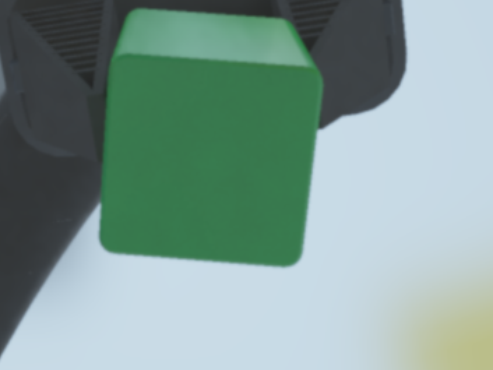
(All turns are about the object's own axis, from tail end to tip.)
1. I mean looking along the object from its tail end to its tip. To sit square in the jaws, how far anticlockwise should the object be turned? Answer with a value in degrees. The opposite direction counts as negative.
-13

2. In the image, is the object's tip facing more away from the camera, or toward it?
toward
